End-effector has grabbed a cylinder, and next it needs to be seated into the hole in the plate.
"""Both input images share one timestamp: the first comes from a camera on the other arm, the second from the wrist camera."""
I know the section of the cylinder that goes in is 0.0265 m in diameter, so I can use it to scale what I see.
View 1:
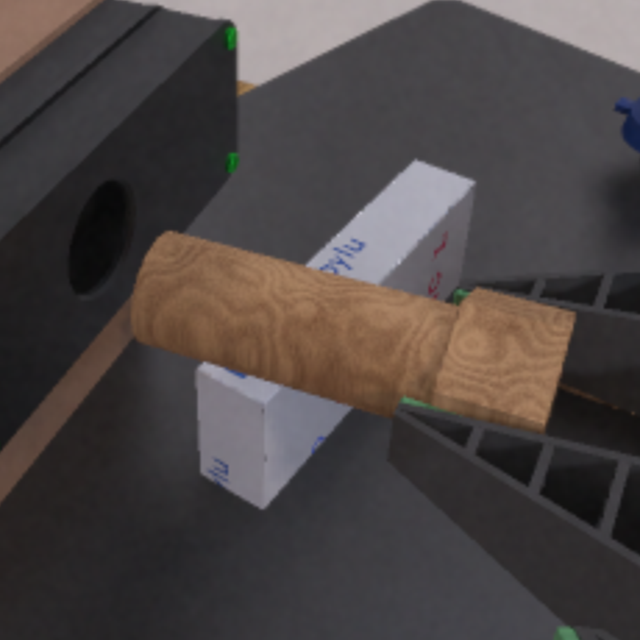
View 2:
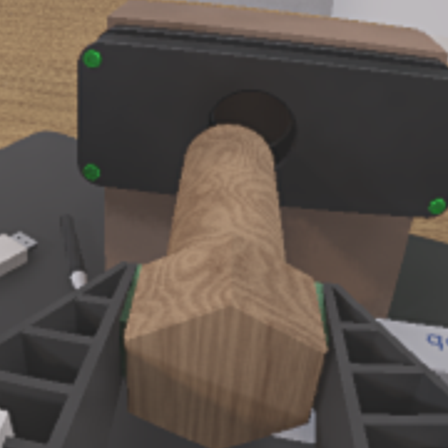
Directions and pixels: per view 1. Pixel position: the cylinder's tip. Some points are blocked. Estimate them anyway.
(158, 287)
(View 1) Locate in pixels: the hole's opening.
(103, 239)
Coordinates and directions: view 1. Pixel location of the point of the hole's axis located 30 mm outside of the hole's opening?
(216, 274)
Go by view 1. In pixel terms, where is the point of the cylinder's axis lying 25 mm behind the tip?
(259, 315)
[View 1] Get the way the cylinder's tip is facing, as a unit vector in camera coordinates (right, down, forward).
[-0.91, -0.25, 0.34]
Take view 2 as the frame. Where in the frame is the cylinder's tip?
(228, 166)
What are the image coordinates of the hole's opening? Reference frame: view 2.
(251, 134)
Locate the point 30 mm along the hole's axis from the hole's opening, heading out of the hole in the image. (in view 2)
(248, 174)
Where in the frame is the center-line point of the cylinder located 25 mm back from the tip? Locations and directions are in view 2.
(227, 207)
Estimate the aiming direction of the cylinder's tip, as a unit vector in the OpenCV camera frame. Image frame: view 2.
[-0.03, -0.34, 0.94]
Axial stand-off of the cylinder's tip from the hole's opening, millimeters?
17.7 mm
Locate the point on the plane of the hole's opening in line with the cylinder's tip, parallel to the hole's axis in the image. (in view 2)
(232, 143)
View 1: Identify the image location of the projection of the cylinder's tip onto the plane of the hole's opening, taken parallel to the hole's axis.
(92, 266)
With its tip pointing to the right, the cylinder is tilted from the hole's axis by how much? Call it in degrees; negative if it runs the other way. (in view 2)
-2.7
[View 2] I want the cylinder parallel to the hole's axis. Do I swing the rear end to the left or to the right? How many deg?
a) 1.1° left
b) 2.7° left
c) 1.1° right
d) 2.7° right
b
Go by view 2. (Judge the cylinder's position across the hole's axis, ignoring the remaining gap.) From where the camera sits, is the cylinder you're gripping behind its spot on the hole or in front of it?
Behind
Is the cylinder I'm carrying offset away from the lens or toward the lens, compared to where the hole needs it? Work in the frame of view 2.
It's offset away from the lens.
